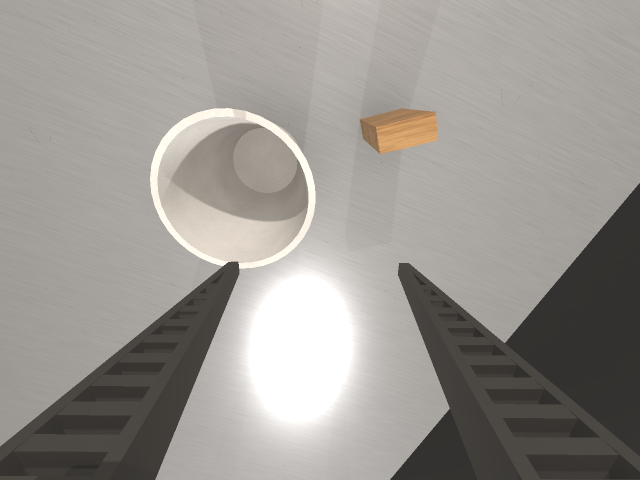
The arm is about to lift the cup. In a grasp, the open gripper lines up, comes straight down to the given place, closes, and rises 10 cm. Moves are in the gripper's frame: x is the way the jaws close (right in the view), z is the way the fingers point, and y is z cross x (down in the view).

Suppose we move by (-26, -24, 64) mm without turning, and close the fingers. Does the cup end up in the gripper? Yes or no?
Yes

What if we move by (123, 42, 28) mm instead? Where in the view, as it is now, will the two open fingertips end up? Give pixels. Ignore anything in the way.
(471, 309) and (591, 310)

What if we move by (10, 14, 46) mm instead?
(277, 249) and (395, 250)
